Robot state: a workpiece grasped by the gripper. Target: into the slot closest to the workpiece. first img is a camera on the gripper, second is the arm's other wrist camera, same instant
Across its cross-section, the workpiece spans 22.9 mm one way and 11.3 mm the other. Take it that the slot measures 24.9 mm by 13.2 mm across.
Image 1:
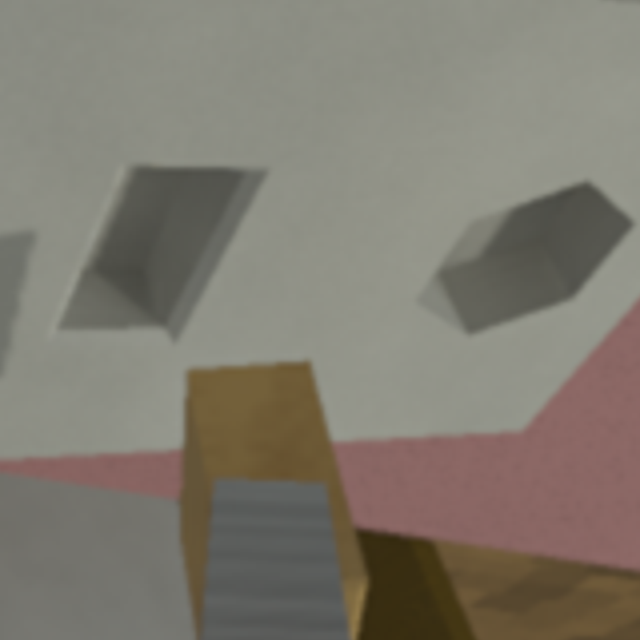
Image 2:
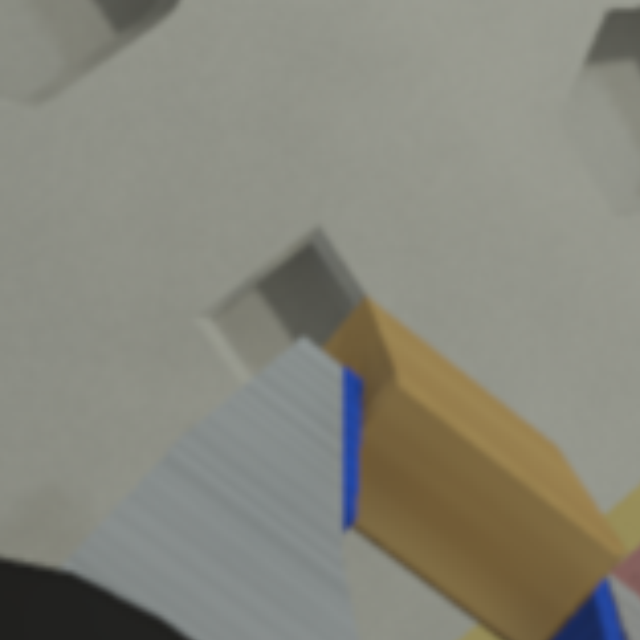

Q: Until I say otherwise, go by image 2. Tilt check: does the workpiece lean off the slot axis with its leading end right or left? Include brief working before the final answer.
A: Leading end at (422, 417)
20 mm back along its center line: (453, 492)
If it were straight, that would be at (517, 482)
The difference has a component of 60.8 px left
At about 11.63 px/mm, that's 60.8 / 11.63 = 5.2 mm
Its tail end leans asin(5.2 / 20) = 15° that way, so its leading end points right
So: Right

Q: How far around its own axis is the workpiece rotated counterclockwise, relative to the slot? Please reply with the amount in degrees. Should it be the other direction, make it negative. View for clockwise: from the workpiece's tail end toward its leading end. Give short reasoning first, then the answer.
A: Across its leading end, its midline runs from (388, 459) to (457, 375)
Matched to the slot, that would run from (377, 448) to (468, 386)
So it's rolled about 17° counterclockwise
So: 17

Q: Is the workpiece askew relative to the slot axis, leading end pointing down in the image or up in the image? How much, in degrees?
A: 1 degree up

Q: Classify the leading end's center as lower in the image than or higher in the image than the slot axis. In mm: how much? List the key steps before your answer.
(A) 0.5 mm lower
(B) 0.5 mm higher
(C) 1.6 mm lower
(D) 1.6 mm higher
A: Leading end at (422, 417), slot at (328, 373)
Gap along the axis ≈ 24.3 mm
Pushed straight in, it lands at (336, 357)
Its miss has a component of 14.8 px up in the image
Scale that way ≈ 9.25 px/mm
Offset = 14.8 / 9.25 = 1.6 mm
So: D

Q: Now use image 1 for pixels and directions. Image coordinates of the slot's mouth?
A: (150, 263)

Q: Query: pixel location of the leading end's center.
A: (239, 446)

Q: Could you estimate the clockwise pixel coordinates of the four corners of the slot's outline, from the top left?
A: (130, 175), (252, 178), (168, 337), (58, 340)

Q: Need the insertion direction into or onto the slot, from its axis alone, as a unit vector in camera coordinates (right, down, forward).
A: [-0.27, -0.84, 0.47]

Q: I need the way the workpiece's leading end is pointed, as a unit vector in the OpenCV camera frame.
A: [-0.09, -0.76, 0.64]

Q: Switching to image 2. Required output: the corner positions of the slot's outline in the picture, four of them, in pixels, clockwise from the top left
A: (213, 320), (315, 242), (437, 422), (342, 499)

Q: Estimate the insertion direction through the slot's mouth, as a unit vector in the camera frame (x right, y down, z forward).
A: [-0.37, -0.12, 0.92]

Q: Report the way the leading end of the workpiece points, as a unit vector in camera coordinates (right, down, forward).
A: [-0.11, -0.15, 0.98]

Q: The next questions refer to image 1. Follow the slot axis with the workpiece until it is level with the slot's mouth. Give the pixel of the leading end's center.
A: (167, 257)

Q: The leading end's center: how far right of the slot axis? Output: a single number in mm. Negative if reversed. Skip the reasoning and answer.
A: 1.8

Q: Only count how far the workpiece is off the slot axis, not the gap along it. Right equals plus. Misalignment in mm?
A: 1.8 mm

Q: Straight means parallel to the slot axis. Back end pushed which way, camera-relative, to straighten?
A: Away from the camera.

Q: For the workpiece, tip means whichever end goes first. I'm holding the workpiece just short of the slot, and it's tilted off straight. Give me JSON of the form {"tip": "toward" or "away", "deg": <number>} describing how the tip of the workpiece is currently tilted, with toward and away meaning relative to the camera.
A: {"tip": "away", "deg": 14}
